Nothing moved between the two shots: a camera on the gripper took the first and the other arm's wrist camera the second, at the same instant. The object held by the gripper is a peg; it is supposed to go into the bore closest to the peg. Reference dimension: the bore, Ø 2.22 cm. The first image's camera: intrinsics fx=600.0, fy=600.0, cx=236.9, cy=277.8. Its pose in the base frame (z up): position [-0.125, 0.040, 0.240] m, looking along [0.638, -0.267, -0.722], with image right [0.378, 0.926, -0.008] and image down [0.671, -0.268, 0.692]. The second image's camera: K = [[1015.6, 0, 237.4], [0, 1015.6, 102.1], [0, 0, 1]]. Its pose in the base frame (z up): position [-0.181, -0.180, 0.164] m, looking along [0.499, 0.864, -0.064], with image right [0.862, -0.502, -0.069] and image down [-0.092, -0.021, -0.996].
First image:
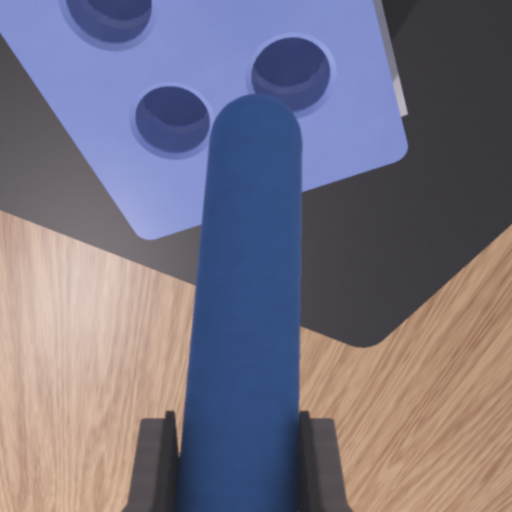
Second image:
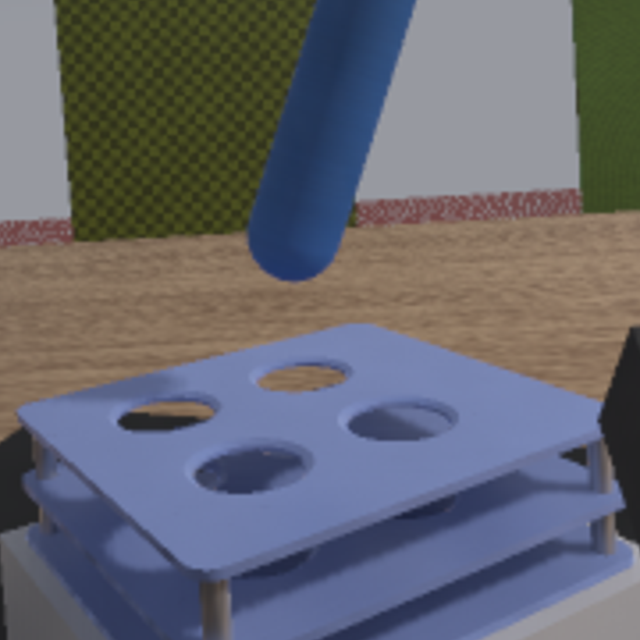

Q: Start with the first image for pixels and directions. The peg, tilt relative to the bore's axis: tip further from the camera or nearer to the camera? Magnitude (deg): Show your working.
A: Tip at (257, 106)
50 mm back along its center line: (247, 296)
If it were straight, that would be at (262, 240)
The difference has a component of 65.6 px further from the camera
At about 3.8 px/mm, that's 65.6 / 3.8 = 17.3 mm
Its tail end leans asin(17.3 / 50) = 20° that way, so its tip points nearer to the camera
Final answer: 20° nearer

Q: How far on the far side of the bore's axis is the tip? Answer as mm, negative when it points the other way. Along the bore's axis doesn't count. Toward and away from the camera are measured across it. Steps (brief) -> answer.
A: The first image: tip at (257, 106), bore at (290, 78)
The second image: tip at (280, 278), bore at (301, 373)
Let g be the gap along the axis, d the offset away from the first image's camera, and s the offset to the right in the first image
s ≈ -9.1 mm
In the first image it looks 5.2 mm out along the axis: 0.43 g + 0.9 d + 0.05 s = 5.2
In the second image it looks 21.6 mm out along the axis: 0.95 g + 0.1 d + 0.31 s = 21.6
Solving: g = 26.4 mm, d = -6.3 mm
Final answer: -6.3

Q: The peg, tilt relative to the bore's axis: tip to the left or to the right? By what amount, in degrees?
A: 5° right
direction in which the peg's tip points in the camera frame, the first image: [0.06, -0.90, 0.43]
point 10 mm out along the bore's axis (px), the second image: (298, 333)
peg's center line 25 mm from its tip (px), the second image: (311, 175)
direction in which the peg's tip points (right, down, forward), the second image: [-0.29, 0.95, 0.06]
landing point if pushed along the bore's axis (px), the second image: (287, 389)
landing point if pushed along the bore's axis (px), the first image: (256, 59)

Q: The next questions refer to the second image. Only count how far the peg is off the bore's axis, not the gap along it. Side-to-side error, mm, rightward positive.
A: -3.5 mm

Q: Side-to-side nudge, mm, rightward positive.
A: 3.5 mm

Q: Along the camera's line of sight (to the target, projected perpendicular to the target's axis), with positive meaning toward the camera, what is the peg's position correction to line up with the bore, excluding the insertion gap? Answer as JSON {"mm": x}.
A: {"mm": -10.6}

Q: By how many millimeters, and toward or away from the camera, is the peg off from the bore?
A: 10.6 mm toward the camera.
